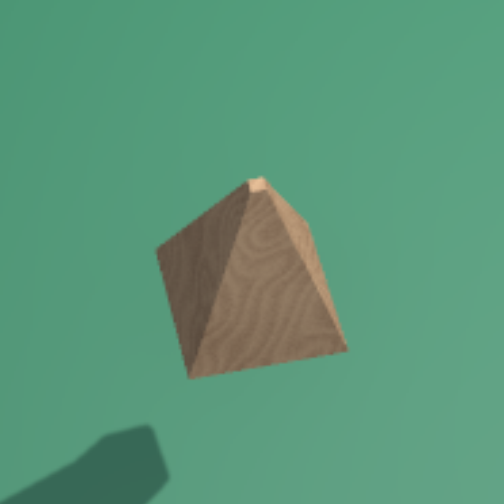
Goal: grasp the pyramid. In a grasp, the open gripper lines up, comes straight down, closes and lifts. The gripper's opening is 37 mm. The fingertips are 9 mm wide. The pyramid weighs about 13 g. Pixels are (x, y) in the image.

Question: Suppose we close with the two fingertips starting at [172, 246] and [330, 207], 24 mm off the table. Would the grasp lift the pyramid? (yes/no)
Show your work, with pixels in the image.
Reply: Way in: clear.
The fingers overlap it by 19 mm from their tips.
Width at the pads: 18 mm
Once gripped, the pads press on it about 20° from head-on.
Weight: about 13 g
Center of mass: [251, 269], 3 mm horizontally from the middle of where it's gripped
The pads can hold that.
Answer: yes
